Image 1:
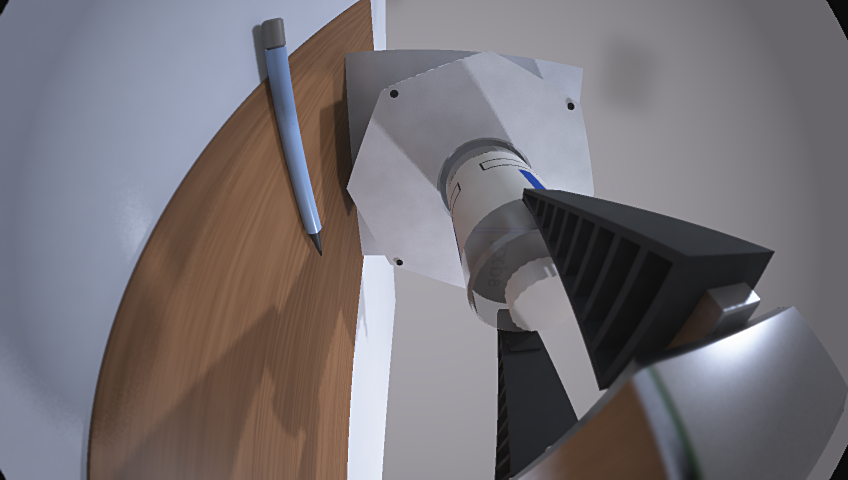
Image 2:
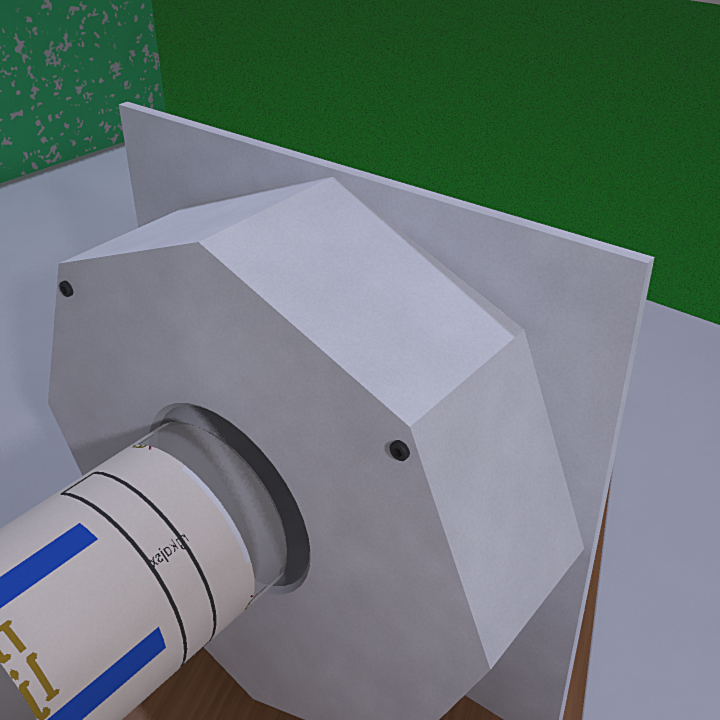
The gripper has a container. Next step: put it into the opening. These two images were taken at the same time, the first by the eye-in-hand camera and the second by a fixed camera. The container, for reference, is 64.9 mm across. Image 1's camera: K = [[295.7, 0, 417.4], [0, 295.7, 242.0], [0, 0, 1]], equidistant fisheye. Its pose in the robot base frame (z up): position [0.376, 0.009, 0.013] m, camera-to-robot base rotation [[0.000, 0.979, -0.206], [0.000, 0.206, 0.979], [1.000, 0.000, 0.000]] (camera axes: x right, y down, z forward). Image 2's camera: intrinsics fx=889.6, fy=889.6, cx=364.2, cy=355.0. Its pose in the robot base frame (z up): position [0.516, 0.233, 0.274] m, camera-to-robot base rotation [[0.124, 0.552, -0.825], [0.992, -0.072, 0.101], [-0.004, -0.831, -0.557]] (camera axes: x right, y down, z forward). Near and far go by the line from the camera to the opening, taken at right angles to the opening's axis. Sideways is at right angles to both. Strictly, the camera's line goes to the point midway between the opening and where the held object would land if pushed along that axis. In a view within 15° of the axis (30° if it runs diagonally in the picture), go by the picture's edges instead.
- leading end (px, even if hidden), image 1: (488, 186)
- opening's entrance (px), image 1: (486, 185)
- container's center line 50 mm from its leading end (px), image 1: (505, 218)
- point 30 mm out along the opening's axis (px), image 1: (495, 202)
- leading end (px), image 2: (219, 503)
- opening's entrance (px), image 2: (225, 501)
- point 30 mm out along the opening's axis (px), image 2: (157, 553)
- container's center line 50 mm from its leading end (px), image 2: (99, 594)
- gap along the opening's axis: 2.3 mm
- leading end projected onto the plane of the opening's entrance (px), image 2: (224, 499)
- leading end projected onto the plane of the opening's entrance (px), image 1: (487, 185)

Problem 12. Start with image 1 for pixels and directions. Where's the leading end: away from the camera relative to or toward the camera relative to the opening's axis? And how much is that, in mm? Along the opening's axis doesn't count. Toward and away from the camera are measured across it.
toward, 0.1 mm

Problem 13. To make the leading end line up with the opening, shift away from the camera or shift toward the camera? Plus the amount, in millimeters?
away, 0.1 mm
